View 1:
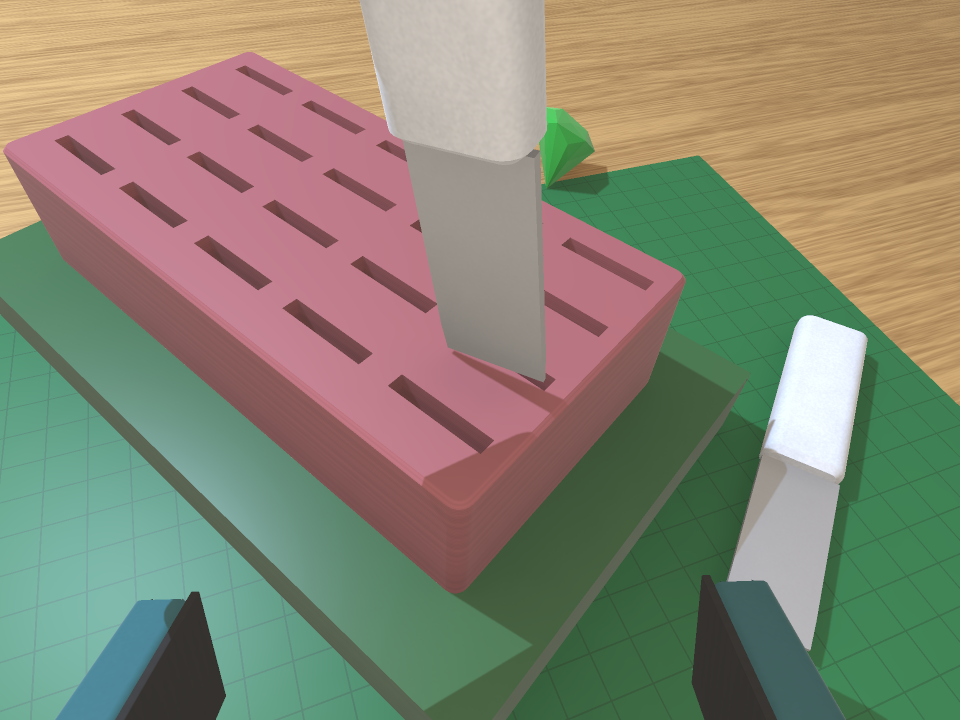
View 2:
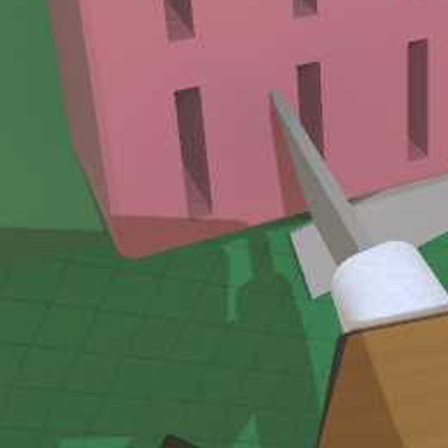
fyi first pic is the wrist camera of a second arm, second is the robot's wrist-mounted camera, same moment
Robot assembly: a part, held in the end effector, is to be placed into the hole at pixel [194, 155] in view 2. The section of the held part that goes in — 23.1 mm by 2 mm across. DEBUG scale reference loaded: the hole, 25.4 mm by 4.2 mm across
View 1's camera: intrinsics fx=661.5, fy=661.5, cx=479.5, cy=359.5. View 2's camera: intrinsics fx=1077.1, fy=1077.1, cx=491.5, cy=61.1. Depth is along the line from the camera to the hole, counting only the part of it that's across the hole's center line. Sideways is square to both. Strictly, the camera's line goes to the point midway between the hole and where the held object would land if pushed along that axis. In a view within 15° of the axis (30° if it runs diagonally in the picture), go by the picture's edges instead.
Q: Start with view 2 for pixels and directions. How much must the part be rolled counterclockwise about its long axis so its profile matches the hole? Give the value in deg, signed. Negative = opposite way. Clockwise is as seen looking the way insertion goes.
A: -11

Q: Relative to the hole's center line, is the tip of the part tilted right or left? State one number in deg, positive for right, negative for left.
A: 4

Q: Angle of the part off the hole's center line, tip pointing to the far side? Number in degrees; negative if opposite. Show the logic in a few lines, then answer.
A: Tip at (291, 146)
50 mm back along its center line: (377, 298)
If it were straight, that would be at (418, 312)
The difference has a component of 32.9 px to the near side
At about 5.22 px/mm, that's 32.9 / 5.22 = 6.3 mm
Its back end leans asin(6.3 / 50) = 7° that way, so its tip points to the far side
So: 7

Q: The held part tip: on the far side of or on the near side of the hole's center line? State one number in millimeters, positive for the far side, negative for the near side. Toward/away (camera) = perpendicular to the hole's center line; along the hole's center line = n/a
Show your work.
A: View 2: tip at (291, 146), hole at (194, 155)
View 1: tip at (495, 362), hole at (439, 412)
Let g be the gap along the axis, d the offset away from view 2's camera, and s the offset to the right in view 2
s ≈ 14.1 mm
In view 2 it looks 7.2 mm out along the axis: 0.54 g + 0.84 d - 0.06 s = 7.2
In view 1 it looks 10.4 mm out along the axis: 0.59 g - 0.25 d + 0.77 s = 10.4
Solving: g = 2.6 mm, d = 7.9 mm
So: 7.9

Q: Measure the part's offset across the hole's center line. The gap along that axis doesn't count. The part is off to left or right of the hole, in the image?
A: Right

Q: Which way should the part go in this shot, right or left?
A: It should go left.
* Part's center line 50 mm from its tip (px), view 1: (470, 160)
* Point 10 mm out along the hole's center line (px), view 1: (439, 381)
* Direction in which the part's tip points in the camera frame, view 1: [0.10, 0.63, 0.77]
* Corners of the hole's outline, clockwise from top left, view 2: (173, 91), (199, 85), (213, 214), (188, 220)
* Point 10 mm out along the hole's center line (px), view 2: (211, 183)
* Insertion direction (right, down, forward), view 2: [-0.50, -0.40, 0.77]
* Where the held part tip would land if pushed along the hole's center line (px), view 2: (285, 139)
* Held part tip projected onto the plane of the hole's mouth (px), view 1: (494, 370)

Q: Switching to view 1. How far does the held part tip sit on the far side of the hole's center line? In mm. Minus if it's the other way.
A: 11.8

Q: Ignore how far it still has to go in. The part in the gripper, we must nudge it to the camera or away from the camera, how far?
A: To the camera, 11.8 mm.
